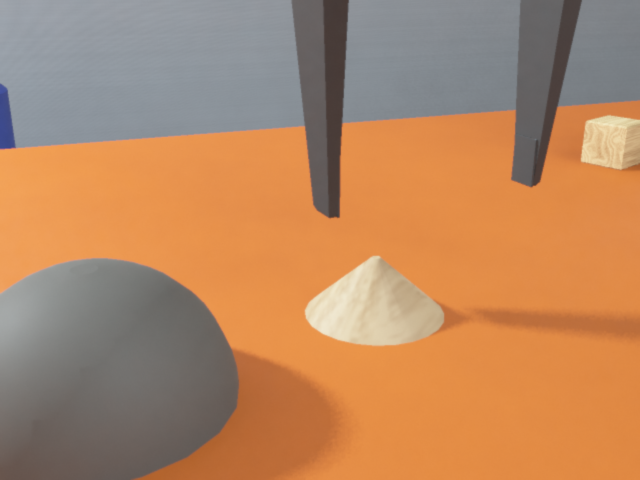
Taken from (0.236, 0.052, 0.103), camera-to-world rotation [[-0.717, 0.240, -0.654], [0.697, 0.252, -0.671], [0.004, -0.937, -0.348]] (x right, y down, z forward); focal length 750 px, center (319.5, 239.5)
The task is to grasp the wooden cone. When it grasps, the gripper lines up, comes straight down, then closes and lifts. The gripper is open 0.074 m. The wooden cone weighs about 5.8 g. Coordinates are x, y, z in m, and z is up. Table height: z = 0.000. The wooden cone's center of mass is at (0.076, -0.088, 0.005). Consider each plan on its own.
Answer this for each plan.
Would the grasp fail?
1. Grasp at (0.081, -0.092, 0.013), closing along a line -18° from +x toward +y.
Yes
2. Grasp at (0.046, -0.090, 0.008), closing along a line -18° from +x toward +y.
Yes
